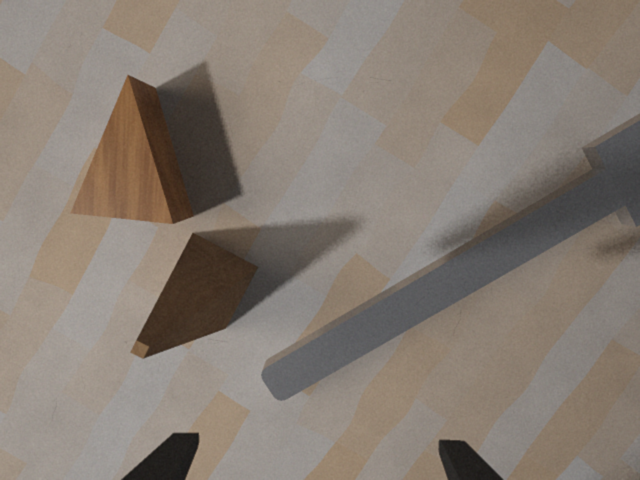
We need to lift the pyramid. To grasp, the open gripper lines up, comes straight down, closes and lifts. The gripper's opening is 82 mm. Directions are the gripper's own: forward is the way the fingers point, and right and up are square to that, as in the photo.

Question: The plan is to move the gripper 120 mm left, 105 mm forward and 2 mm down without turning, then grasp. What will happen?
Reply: The fingers miss it, and close on air.

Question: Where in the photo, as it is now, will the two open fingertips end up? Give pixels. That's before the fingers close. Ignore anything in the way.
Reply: [36, 330] and [181, 333]

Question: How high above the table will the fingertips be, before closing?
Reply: 30 mm

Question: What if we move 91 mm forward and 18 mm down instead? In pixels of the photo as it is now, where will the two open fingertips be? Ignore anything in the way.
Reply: [244, 372] and [396, 377]

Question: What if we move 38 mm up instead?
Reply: [197, 331] and [445, 338]

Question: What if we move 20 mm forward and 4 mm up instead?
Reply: [212, 397] and [426, 403]

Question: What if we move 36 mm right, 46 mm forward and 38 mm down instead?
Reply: [306, 460] and [488, 465]
